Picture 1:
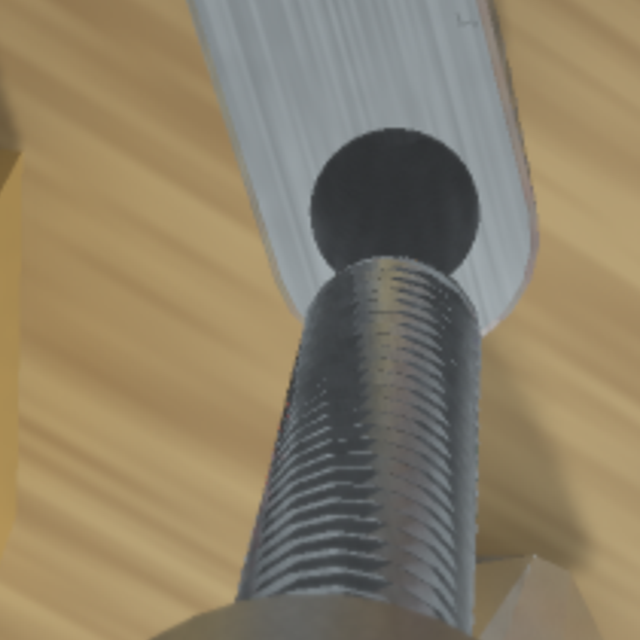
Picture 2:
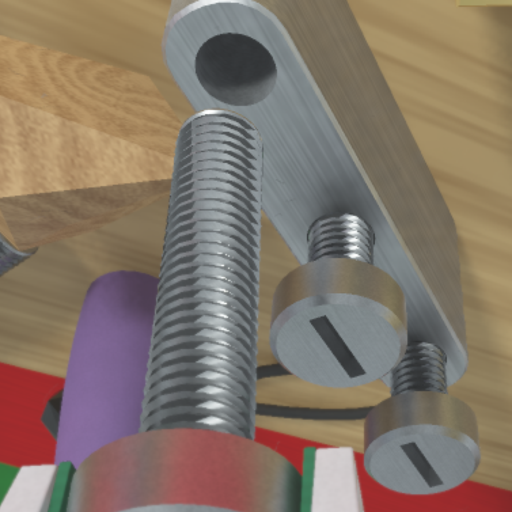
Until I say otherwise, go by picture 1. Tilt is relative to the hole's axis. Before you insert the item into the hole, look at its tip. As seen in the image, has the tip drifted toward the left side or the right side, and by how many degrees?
The right side, 3 degrees
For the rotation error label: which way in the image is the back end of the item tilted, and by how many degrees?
Left, 3°
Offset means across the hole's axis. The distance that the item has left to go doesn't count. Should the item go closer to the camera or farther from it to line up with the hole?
Closer
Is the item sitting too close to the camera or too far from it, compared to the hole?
Too far
